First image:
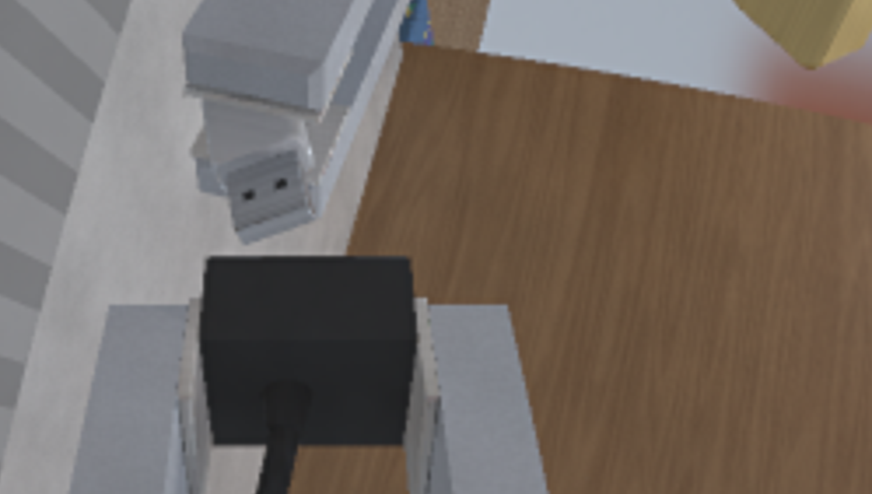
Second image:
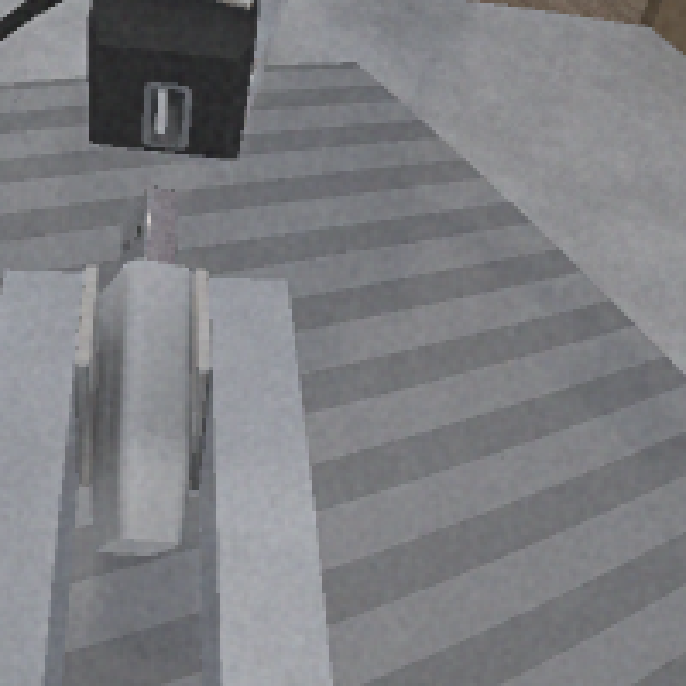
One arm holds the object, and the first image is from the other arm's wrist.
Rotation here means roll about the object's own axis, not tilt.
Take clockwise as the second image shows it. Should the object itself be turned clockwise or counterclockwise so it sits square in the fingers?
counterclockwise

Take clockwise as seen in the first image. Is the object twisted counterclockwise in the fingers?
yes

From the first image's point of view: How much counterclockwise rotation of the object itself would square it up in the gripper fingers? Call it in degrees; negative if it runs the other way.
-19
